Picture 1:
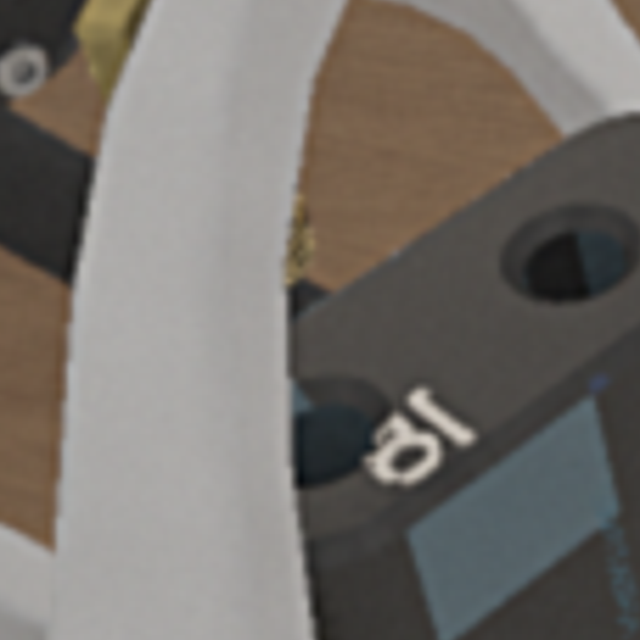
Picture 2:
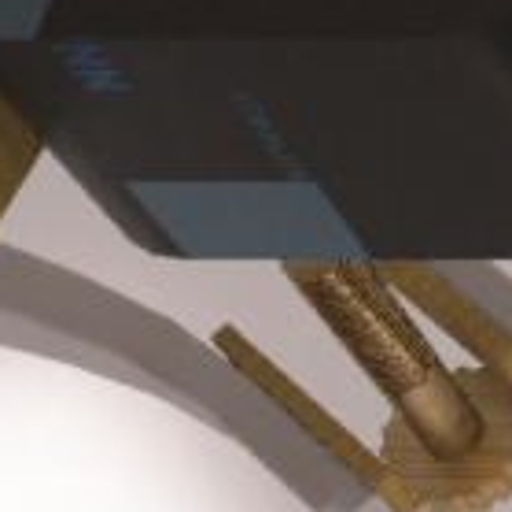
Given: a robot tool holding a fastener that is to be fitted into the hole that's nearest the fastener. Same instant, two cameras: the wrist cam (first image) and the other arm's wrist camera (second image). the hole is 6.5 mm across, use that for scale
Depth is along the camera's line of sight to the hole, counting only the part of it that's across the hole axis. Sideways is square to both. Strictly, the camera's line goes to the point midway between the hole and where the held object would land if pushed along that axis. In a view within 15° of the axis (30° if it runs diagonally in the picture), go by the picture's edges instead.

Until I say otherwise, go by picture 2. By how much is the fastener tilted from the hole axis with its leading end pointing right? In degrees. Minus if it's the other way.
0.0
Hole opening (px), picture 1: [316, 431]
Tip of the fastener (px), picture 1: [261, 260]
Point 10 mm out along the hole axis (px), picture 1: [280, 316]
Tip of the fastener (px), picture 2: [314, 248]
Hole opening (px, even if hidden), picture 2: [244, 155]
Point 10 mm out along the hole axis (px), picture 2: [293, 220]
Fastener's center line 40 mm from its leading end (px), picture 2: [463, 446]
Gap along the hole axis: 0.015 m
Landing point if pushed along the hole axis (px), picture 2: [244, 155]
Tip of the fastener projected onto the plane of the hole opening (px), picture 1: [316, 431]
